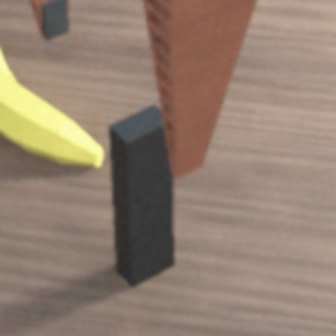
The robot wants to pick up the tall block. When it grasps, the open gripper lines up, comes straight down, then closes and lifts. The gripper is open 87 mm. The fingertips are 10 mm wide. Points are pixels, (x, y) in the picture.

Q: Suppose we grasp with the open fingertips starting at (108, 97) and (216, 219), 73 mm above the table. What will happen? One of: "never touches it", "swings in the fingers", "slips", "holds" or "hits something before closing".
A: holds
